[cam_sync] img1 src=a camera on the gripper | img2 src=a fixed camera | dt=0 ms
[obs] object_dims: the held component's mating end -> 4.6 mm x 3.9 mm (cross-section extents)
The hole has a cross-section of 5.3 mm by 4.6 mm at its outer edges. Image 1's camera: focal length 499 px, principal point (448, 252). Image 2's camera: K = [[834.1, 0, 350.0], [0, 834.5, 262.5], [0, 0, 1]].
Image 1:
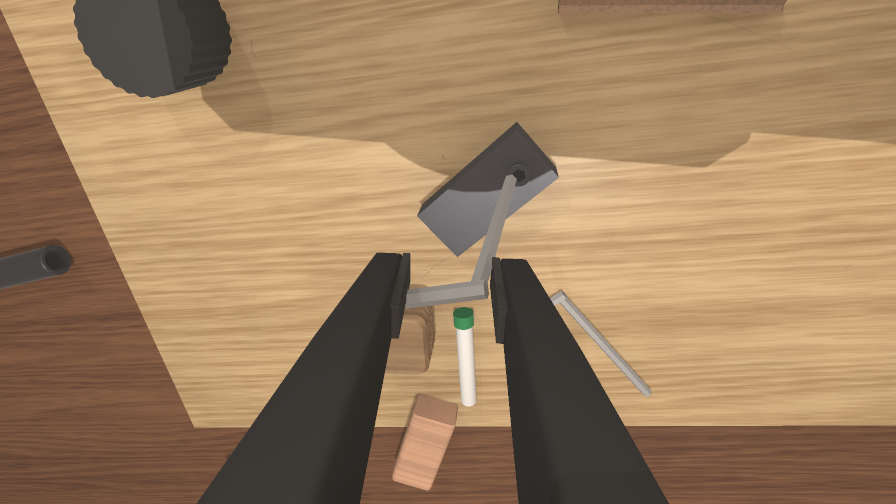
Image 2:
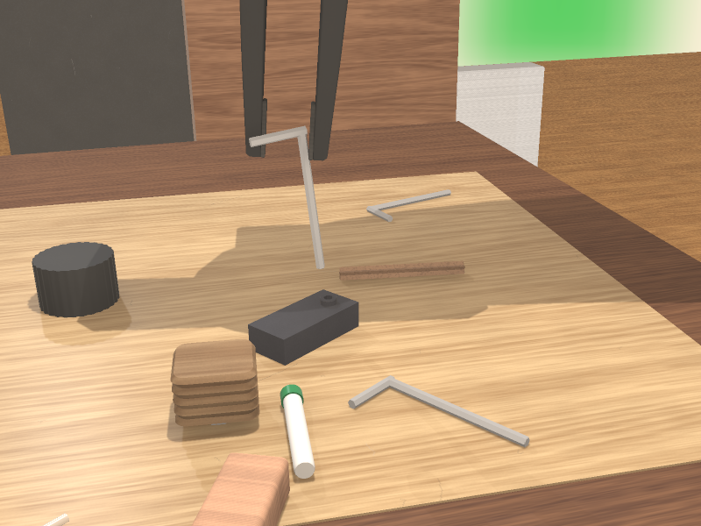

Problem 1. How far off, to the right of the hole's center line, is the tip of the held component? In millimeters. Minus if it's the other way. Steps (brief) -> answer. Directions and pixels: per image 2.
Leading end at (320, 267), hole at (328, 297)
Gap along the axis ≈ 15.4 mm
Pushed straight in, it lands at (321, 295)
Its miss has a component of 6.7 px to the left
Scale that way ≈ 1.94 px/mm
Offset = 6.7 / 1.94 = 3.5 mm
Answer: -3.5
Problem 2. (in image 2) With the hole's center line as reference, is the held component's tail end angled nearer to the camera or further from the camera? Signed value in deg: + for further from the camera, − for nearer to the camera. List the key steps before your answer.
If it were straight, the held component would be seen about 67° from end-on
It's seen about 65° from end-on
Its tail end leans 67 - 65 = 2° nearer to the camera, so its leading end points further from the camera
Answer: -2
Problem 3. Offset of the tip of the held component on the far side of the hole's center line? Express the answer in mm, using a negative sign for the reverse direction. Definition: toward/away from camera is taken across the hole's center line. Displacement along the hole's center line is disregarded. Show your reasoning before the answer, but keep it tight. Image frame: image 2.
Image 2: leading end at (320, 267), hole at (328, 297)
Image 1: leading end at (510, 180), hole at (518, 175)
Let g be the gap along the axis, d the offset away from image 2's camera, and s the offset to the right in image 2
s ≈ -3.5 mm
In image 2 it looks 15.3 mm out along the axis: 0.91 g + 0.42 d = 15.3
In image 1 it looks 1.4 mm out along the axis: 0.31 g - 0.94 d + 0.14 s = 1.4
Solving: g = 15.4 mm, d = 3.1 mm
Answer: 3.1
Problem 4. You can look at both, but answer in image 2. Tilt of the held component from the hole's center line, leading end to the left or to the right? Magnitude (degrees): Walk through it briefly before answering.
Leading end at (320, 267)
50 mm back along its center line: (307, 175)
If it were straight, that would be at (317, 172)
The difference has a component of 10.2 px to the left
At about 2.06 px/mm, that's 10.2 / 2.06 = 5.0 mm
Its tail end leans asin(5.0 / 50) = 6° that way, so its leading end points to the right
Answer: 6° right
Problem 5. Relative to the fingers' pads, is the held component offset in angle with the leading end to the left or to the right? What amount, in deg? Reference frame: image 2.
11° right
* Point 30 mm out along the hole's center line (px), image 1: (519, 203)
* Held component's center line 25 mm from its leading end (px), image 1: (501, 208)
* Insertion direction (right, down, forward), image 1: [0.12, -0.45, 0.89]
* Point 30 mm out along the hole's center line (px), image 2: (326, 242)
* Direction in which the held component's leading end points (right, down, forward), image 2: [0.11, 0.90, 0.43]
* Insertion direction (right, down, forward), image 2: [0.02, 0.92, 0.38]
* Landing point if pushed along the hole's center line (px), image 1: (510, 167)
